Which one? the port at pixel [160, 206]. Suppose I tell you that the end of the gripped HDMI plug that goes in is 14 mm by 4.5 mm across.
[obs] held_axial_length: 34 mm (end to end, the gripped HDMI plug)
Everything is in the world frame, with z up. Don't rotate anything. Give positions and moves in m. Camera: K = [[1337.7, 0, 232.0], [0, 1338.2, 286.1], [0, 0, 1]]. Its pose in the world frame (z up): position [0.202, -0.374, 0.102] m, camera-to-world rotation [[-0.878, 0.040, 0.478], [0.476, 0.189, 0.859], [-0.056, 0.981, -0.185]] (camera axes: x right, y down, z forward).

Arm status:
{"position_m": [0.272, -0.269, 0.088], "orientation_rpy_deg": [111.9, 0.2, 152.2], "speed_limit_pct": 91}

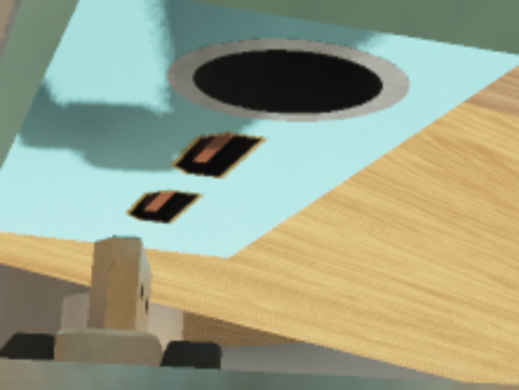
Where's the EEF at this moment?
[0.272, -0.269, 0.088]
